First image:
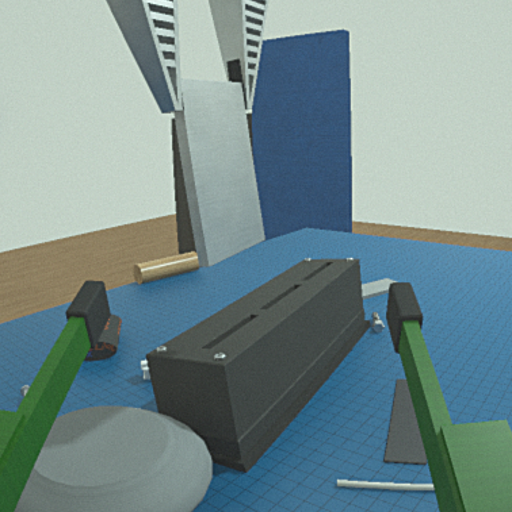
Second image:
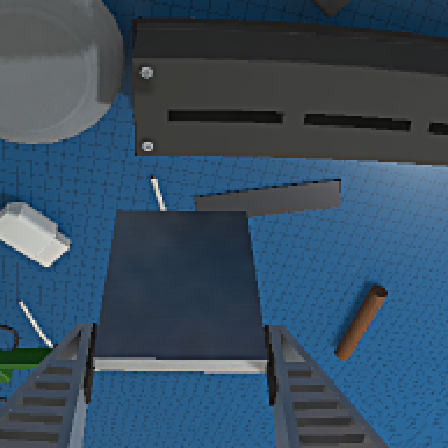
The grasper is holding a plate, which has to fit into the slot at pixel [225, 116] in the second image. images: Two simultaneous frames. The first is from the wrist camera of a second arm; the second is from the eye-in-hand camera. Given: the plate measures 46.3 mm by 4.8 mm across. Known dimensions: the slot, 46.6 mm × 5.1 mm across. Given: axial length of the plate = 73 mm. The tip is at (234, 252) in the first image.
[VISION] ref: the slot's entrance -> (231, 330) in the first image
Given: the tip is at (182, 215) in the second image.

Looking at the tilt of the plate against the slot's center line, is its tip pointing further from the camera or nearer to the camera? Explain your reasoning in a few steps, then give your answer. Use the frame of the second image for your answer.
If it were straight, the plate would be seen about 35° from end-on
It's seen about 33° from end-on
Its tail end leans 35 - 33 = 2° nearer to the camera, so its tip points further from the camera
Answer: Further

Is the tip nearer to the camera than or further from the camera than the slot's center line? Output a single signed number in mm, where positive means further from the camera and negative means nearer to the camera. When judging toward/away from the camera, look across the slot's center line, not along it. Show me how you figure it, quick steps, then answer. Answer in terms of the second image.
The second image: tip at (182, 215), slot at (225, 116)
The first image: tip at (234, 252), slot at (231, 330)
Let g be the gap along the axis, d the offset away from the second image's camera, and s the offset to the right in the second image
s ≈ -19.4 mm
In the second image it looks 32.8 mm out along the axis: 0.43 g + 0.9 d + 0.08 s = 32.8
In the first image it looks 32.2 mm out along the axis: 0.94 g - 0.16 d + 0.29 s = 32.2
Solving: g = 43.2 mm, d = 17.5 mm
Answer: 17.5

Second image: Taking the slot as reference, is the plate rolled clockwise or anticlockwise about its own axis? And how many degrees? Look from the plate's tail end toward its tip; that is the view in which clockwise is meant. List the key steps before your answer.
Across its tip, its midline runs from (117, 215) to (246, 217)
Matched to the slot, that would run from (117, 215) to (246, 217)
So it's rolled about 0°
Answer: 0 deg
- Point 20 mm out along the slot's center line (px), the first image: (225, 291)
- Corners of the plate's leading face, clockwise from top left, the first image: (199, 267), (256, 240), (265, 240), (209, 267)
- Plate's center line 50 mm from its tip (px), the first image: (216, 135)
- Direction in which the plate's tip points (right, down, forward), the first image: [0.14, 0.98, 0.15]
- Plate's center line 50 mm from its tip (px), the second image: (180, 309)
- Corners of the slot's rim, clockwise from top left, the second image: (167, 110), (283, 112), (282, 123), (167, 121)
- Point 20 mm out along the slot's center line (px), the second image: (229, 138)
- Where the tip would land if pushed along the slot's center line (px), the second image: (181, 157)
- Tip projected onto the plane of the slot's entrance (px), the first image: (248, 347)

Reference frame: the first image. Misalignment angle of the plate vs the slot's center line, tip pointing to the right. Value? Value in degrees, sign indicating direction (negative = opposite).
2

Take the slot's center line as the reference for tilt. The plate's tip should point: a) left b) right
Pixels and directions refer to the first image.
a
